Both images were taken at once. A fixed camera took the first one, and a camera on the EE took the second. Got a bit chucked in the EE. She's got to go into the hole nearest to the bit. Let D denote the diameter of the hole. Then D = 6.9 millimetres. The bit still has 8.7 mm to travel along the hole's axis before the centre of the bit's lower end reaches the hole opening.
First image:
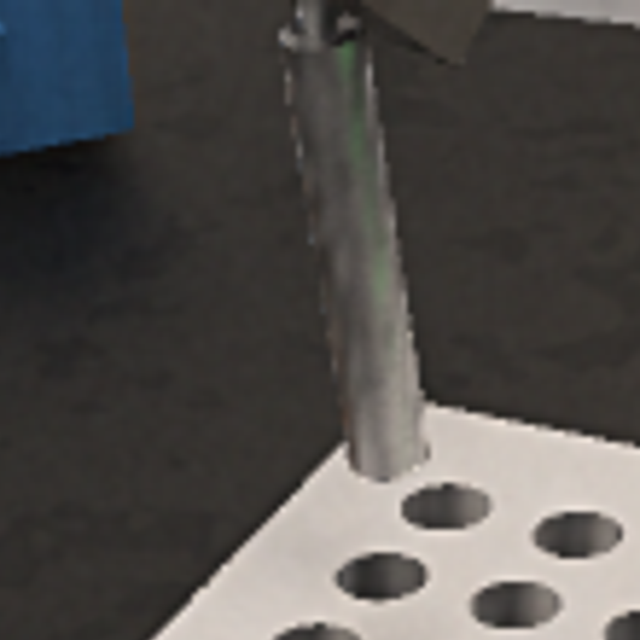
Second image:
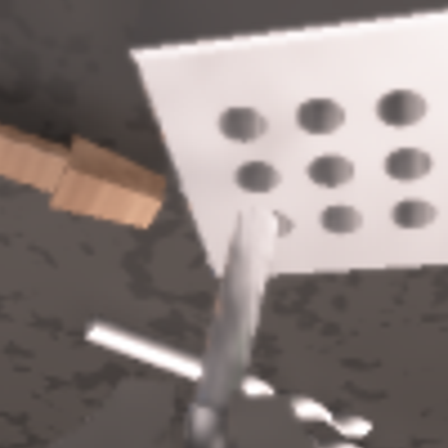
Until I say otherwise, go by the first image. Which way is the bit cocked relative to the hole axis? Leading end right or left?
Right
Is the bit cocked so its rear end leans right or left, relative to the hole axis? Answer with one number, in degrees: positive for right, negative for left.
-3.7
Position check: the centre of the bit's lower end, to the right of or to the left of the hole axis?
Right
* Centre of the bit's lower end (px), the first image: (390, 466)
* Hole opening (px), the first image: (381, 576)
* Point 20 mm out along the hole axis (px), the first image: (359, 329)
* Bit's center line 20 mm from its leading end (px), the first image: (349, 206)
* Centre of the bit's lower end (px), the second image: (257, 217)
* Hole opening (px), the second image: (257, 177)
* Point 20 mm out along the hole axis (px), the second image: (245, 286)
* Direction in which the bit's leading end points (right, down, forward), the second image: [0.21, -0.83, 0.52]
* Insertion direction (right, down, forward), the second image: [0.12, -0.84, 0.53]
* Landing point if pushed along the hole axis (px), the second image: (262, 172)
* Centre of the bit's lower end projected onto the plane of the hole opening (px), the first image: (399, 572)
